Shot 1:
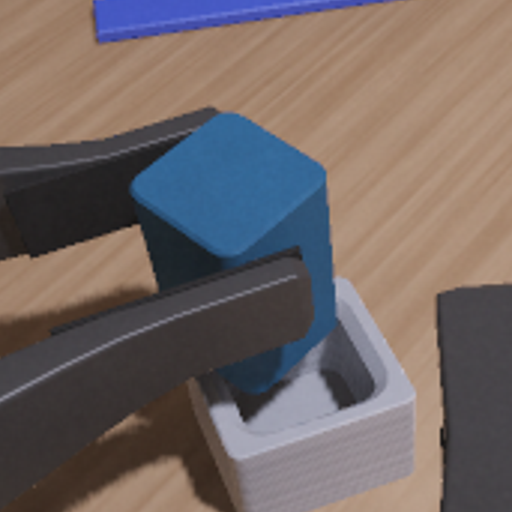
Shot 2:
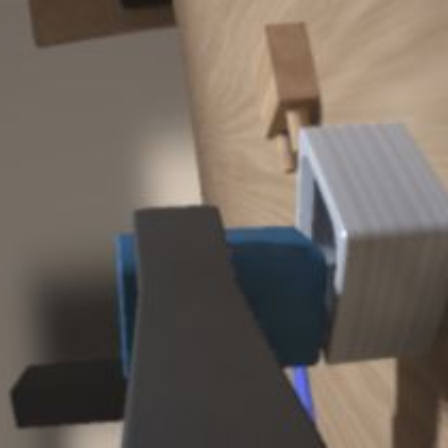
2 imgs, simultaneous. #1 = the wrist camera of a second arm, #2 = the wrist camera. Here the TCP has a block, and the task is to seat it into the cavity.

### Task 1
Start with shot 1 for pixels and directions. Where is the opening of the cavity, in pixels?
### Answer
[292, 360]
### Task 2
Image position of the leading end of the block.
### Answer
[254, 326]
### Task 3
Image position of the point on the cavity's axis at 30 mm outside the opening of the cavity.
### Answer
[273, 206]
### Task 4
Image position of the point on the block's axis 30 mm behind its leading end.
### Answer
[229, 188]
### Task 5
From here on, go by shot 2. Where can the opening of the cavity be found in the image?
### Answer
[315, 246]
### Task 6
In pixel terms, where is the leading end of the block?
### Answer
[306, 293]
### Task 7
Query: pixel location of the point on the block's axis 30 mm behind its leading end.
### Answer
[132, 302]
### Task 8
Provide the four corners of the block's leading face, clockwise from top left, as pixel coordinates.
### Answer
[293, 225], [327, 255], [319, 368], [289, 323]
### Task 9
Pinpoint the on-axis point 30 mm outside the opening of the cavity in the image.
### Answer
[136, 265]
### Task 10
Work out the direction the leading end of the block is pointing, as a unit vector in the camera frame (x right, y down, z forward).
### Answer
[1.00, -0.06, -0.05]
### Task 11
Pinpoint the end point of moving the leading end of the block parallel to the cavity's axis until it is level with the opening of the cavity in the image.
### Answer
[316, 292]
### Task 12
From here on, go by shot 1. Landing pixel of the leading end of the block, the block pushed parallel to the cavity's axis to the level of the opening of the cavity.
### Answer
[255, 334]
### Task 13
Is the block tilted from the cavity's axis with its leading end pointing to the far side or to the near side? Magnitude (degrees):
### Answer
far side, 7°
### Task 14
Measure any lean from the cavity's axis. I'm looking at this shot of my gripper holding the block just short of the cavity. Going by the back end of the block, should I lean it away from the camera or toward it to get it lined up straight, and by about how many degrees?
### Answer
Away from the camera, 7°
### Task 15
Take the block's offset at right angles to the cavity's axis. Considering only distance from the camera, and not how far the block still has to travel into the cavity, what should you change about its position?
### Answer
Move it closer to the camera
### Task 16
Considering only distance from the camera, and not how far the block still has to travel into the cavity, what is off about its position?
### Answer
It is too far from the camera
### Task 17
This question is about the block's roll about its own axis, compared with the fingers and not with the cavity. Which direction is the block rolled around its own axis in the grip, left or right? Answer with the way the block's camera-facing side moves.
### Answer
right
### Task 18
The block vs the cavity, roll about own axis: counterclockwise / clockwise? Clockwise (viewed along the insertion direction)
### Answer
counterclockwise
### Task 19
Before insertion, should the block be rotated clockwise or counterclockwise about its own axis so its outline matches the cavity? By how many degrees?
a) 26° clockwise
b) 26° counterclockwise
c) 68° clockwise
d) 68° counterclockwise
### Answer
a
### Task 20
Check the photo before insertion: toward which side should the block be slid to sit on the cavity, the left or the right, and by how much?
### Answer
The right, 5.0 mm
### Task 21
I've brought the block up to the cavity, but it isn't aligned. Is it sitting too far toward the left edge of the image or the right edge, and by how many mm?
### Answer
The left edge, 5.0 mm
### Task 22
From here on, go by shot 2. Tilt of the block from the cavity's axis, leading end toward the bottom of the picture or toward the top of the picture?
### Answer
down
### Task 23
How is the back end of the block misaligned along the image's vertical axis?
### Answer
Tilted up
